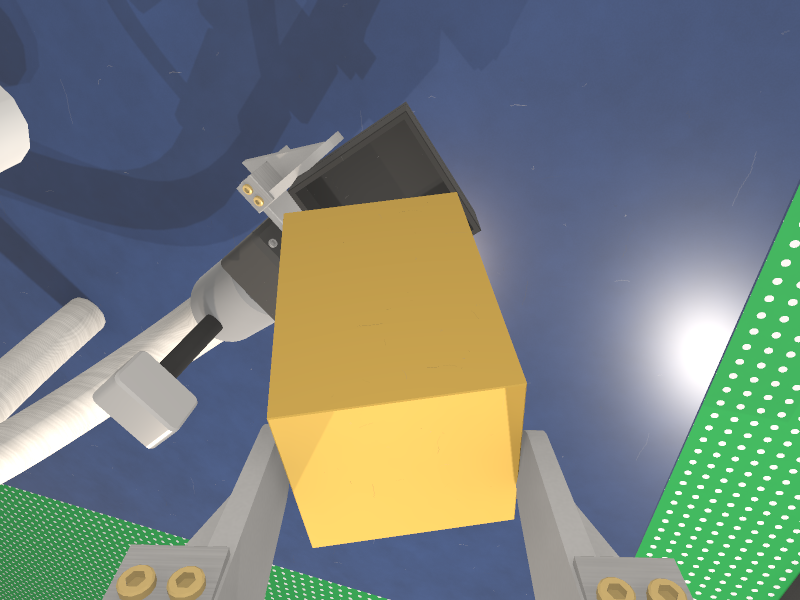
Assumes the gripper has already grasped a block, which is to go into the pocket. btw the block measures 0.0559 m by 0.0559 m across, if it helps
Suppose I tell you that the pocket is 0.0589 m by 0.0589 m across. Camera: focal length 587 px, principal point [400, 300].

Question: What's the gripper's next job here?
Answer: Swing the block's back end 8.3 degrees left and 13.0 degrees closer to the camera, pivoting on its leading end. Twist it 28.3 degrees counterclockwise, as seen from its back end. Then push it straight in.
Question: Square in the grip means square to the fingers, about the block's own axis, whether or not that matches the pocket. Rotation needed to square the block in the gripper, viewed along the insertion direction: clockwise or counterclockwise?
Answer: Clockwise
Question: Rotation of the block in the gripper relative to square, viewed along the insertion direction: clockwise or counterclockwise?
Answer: Counterclockwise
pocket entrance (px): [385, 211]
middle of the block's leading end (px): [379, 271]
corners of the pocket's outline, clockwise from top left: [295, 193], [404, 119], [473, 229], [369, 292]
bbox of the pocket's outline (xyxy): [295, 119, 473, 292]
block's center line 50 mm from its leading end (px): [393, 375]
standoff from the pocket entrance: 69.2 mm
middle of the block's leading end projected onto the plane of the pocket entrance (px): [385, 211]
